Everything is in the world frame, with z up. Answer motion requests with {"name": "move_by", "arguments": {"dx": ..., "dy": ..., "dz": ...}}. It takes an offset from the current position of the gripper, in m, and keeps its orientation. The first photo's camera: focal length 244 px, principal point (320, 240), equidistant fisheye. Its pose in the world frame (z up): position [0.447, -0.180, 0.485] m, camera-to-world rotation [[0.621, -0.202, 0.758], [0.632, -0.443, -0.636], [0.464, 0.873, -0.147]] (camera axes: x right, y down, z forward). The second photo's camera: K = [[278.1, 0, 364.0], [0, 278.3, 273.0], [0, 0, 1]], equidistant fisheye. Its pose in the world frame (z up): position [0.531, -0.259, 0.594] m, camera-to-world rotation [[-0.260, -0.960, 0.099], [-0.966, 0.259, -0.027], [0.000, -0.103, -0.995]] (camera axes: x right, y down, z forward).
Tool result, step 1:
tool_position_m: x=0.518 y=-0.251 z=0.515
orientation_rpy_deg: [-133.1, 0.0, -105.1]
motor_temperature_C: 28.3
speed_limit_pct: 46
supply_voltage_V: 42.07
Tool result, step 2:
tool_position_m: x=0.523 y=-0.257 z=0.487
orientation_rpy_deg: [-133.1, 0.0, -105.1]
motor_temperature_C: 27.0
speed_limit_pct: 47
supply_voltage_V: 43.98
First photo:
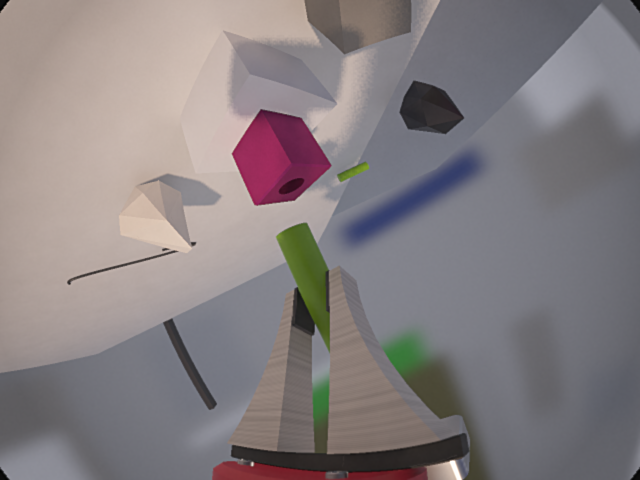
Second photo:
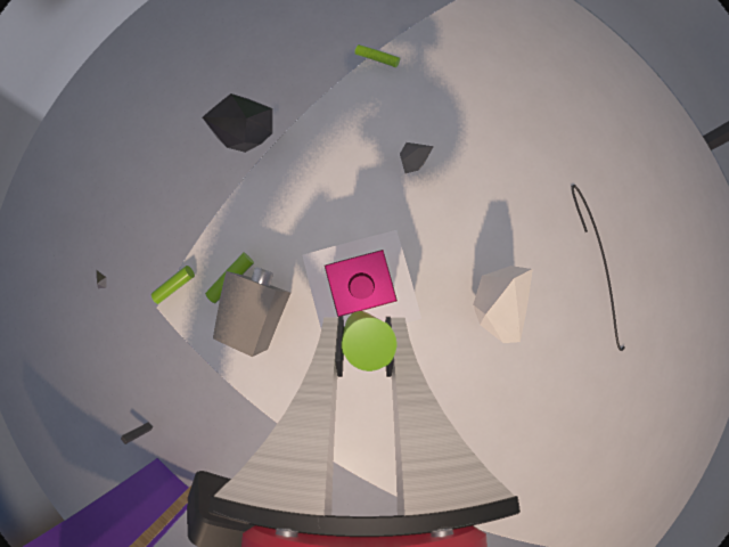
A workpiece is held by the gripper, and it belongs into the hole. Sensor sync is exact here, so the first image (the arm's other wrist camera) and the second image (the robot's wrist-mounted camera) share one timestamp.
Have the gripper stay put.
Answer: {"name": "move_by", "arguments": {"dx": 0.000, "dy": 0.000, "dz": 0.000}}

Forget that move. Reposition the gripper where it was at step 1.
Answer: {"name": "move_by", "arguments": {"dx": -0.005, "dy": 0.006, "dz": 0.028}}
